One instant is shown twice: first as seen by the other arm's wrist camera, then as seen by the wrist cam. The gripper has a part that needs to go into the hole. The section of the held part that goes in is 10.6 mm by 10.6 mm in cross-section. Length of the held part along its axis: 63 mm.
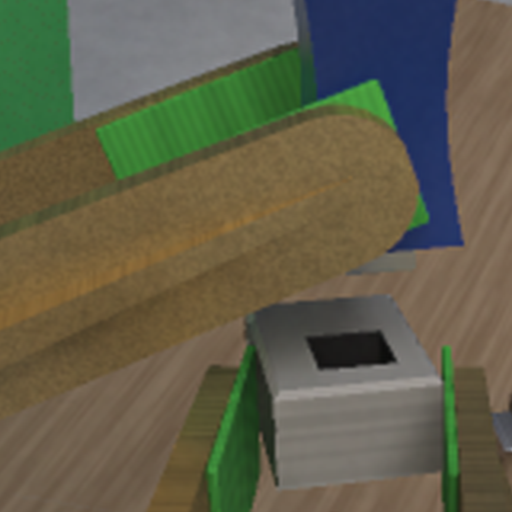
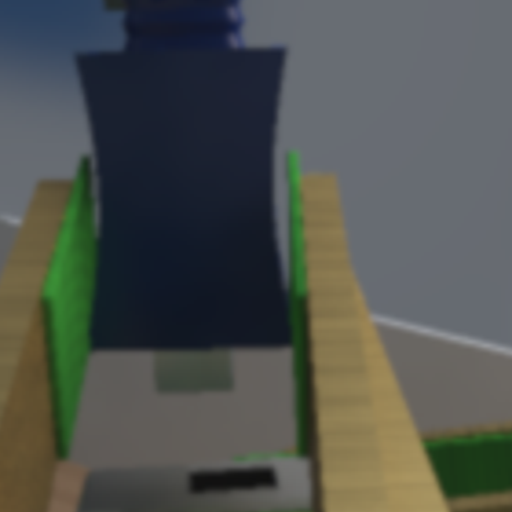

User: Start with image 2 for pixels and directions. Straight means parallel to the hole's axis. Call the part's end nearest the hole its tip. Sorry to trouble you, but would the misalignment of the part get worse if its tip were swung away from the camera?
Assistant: Yes
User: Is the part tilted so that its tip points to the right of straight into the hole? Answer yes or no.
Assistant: no
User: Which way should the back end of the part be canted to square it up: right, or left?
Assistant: It should be canted left.
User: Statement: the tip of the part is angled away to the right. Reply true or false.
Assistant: false
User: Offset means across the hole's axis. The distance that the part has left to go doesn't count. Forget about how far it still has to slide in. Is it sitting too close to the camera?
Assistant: No
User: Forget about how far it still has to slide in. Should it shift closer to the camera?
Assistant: Yes
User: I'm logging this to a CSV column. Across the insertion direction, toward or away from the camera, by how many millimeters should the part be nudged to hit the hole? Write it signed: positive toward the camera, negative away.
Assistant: 5
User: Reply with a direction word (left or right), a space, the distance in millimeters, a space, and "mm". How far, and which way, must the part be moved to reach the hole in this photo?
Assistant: right 4 mm
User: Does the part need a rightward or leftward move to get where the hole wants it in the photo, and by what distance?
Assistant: Rightward, 4 mm
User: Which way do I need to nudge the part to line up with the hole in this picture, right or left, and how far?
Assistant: Right, 4 mm
